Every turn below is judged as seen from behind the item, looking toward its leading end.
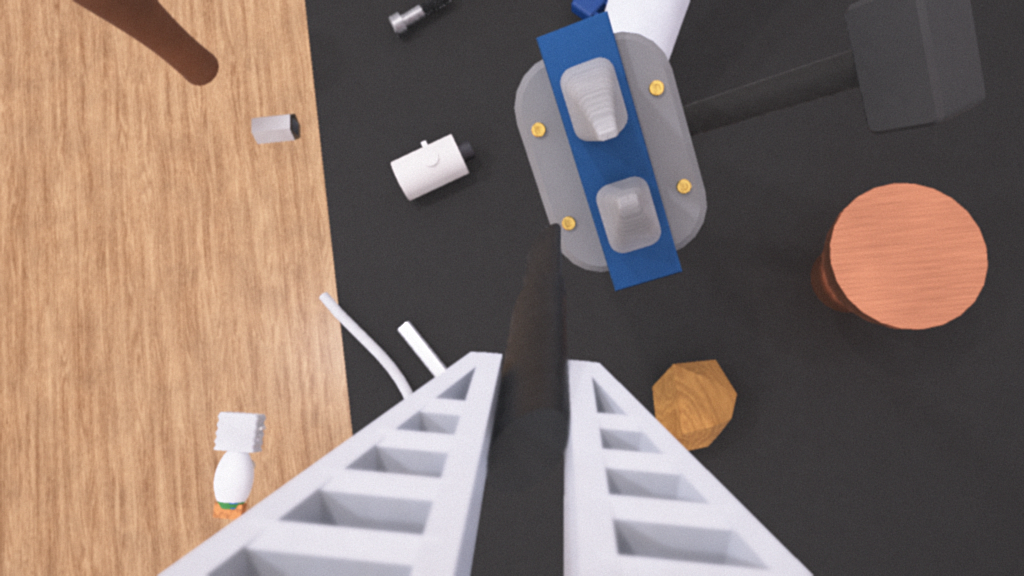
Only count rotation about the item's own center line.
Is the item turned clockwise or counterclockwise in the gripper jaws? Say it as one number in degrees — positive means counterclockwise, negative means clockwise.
-29
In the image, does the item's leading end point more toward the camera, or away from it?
Away
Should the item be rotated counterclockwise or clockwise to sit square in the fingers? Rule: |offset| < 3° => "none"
Counterclockwise
